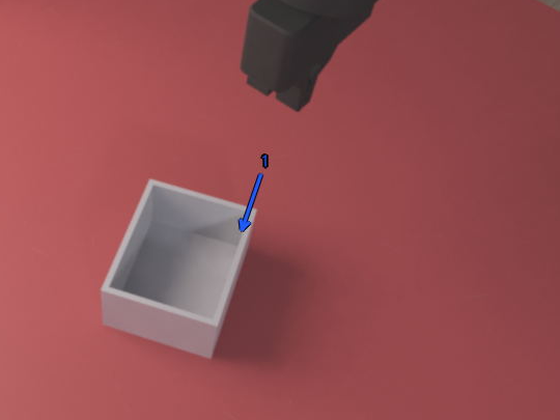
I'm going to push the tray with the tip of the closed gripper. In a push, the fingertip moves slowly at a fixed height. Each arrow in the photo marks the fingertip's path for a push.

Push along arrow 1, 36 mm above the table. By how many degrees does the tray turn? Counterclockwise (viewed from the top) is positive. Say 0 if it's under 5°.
-12
